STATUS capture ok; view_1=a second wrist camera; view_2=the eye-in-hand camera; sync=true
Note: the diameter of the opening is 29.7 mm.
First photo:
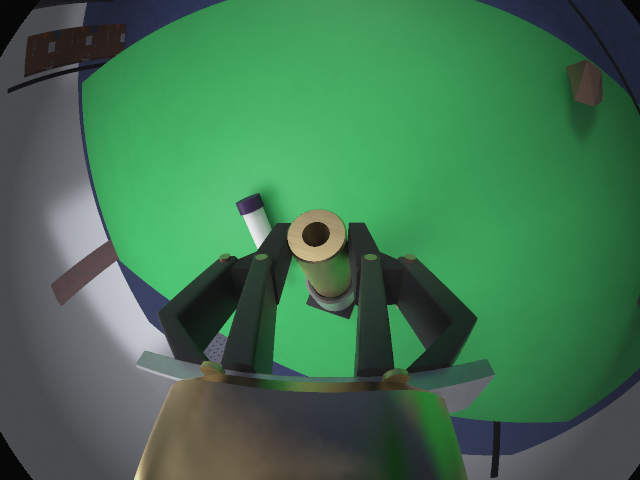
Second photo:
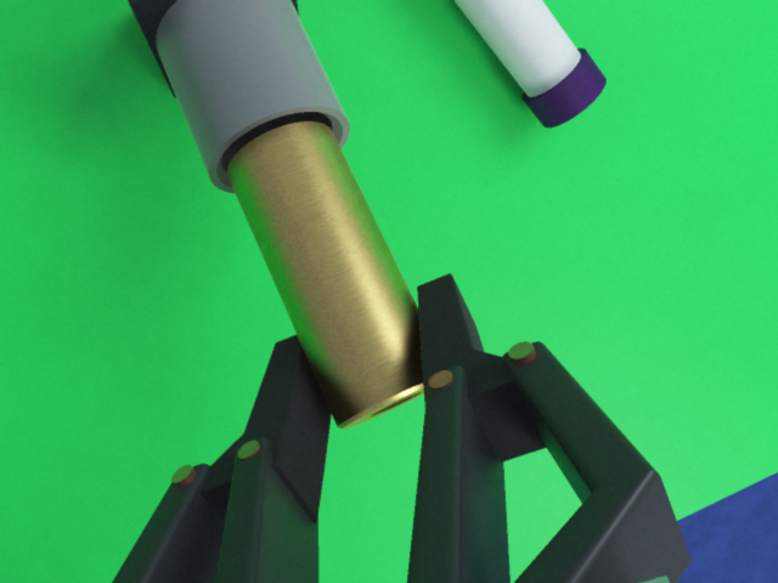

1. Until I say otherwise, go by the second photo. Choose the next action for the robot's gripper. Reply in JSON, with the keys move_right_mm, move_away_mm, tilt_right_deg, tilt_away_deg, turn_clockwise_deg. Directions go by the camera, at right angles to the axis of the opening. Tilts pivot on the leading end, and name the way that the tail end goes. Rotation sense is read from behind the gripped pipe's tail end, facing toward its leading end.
{"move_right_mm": 0.2, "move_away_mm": -0.3, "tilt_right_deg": -1, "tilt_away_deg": -1, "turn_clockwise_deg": 0}
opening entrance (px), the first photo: (330, 278)
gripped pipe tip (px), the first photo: (331, 277)
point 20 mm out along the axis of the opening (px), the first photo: (327, 270)
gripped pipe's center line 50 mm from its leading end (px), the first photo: (321, 250)
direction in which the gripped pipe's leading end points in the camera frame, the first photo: [0.11, 0.43, 0.90]
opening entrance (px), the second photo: (281, 153)
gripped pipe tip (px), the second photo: (281, 156)
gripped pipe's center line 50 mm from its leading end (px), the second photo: (363, 333)
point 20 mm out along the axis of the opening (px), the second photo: (311, 221)
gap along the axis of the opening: 0.0005 m
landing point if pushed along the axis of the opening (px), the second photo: (280, 154)
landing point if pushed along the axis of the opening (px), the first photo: (331, 278)
